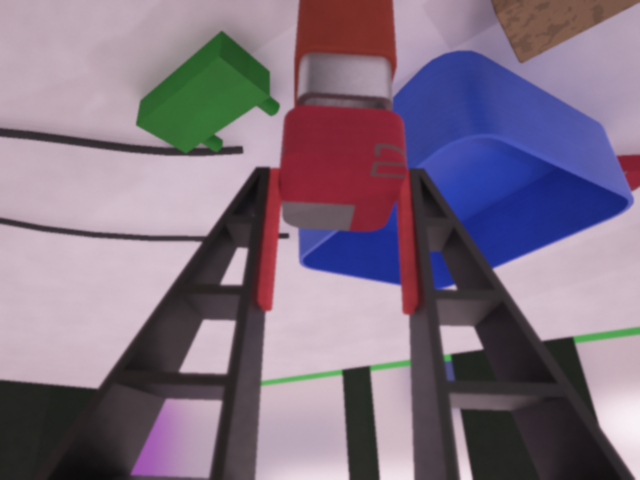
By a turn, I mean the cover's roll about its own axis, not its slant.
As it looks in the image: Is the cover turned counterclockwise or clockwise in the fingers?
Clockwise
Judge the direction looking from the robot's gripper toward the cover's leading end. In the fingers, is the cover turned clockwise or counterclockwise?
Clockwise
